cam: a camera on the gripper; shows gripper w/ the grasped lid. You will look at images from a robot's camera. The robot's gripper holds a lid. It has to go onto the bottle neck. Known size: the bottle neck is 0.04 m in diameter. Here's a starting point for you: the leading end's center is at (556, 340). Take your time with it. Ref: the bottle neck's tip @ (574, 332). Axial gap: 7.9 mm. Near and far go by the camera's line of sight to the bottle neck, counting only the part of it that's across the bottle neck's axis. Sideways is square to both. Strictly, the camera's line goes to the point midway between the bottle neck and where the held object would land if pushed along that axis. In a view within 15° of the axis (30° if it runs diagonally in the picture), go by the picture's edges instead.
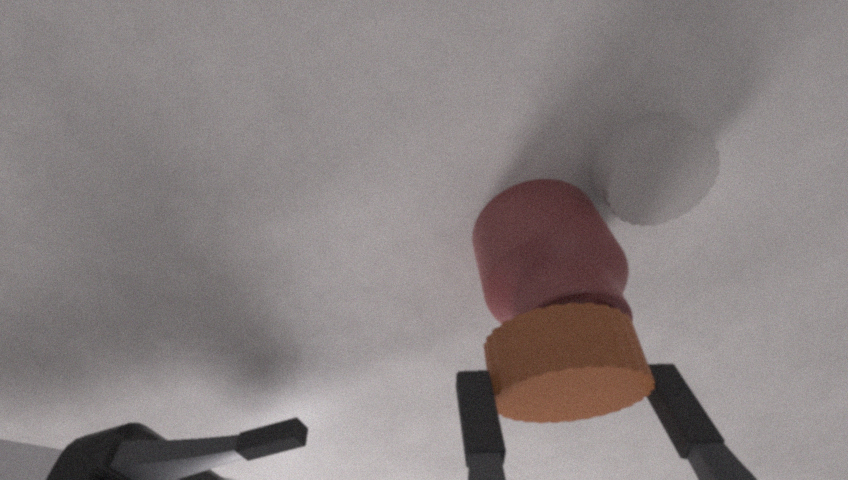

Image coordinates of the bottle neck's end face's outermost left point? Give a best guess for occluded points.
(521, 349)
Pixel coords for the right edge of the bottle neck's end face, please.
(630, 315)
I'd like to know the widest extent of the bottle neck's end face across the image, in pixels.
114
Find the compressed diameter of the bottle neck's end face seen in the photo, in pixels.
71
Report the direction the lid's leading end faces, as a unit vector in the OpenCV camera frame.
[-0.04, -0.78, 0.63]
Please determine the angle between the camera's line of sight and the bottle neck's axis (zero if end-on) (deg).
52
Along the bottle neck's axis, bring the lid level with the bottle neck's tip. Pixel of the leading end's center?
(549, 322)
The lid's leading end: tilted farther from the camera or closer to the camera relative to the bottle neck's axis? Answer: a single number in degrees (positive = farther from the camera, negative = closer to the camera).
-13
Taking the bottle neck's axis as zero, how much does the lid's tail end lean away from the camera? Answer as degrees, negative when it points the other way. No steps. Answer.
+13
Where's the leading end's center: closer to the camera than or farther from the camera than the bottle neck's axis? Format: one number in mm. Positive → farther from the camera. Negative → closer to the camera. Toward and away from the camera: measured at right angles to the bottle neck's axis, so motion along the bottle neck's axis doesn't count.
-9.4
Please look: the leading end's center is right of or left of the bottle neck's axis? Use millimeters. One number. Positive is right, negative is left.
-6.6
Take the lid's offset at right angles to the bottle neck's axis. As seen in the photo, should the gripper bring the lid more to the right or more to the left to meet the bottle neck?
It should bring it more to the right.
